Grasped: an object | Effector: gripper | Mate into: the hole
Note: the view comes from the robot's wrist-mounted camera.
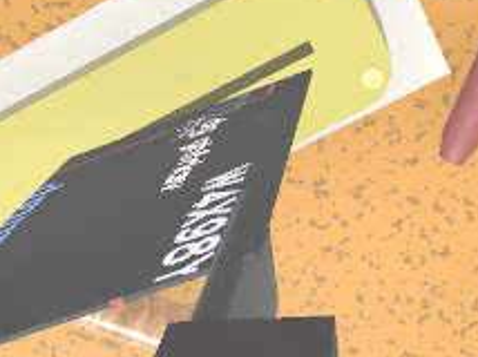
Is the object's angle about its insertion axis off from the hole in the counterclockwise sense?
No.
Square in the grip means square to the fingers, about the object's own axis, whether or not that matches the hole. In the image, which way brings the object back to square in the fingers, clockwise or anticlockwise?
clockwise
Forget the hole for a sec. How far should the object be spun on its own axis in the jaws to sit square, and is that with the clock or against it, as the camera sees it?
17 degrees with the clock
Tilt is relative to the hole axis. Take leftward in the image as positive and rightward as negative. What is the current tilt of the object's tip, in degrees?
-2°
